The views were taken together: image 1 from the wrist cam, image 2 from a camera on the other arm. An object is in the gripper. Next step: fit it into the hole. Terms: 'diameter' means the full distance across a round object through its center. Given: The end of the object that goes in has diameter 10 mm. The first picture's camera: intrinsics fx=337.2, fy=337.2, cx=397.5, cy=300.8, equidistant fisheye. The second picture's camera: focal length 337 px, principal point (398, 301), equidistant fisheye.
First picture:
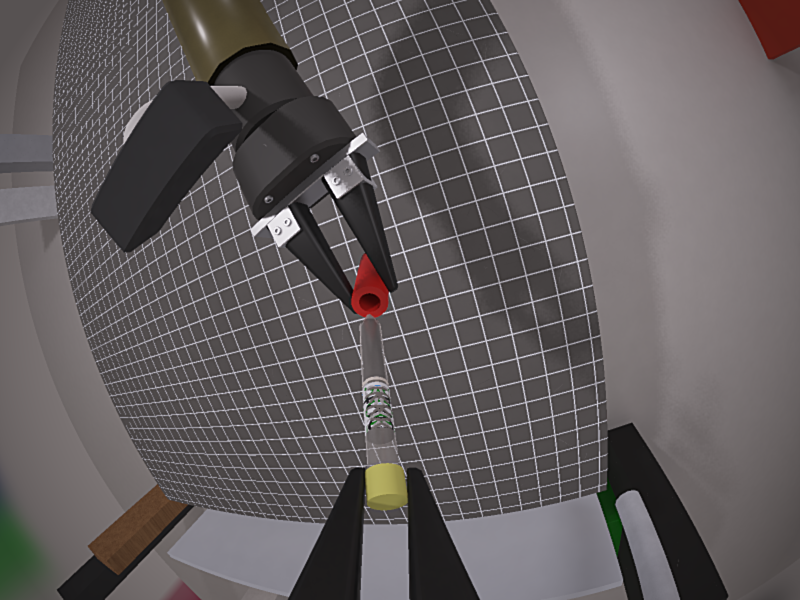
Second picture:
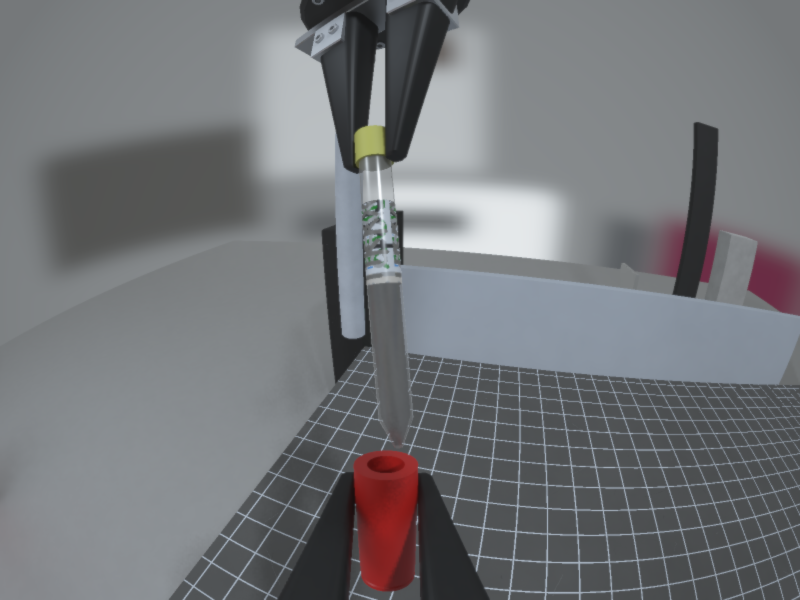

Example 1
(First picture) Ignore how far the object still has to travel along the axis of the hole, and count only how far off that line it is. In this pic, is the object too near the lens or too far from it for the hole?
Too far
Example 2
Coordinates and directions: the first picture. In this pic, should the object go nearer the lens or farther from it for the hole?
Nearer
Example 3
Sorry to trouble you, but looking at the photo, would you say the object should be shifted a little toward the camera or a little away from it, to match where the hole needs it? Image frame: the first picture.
toward
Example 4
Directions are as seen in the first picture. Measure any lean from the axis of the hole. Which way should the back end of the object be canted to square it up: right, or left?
It should be canted left.
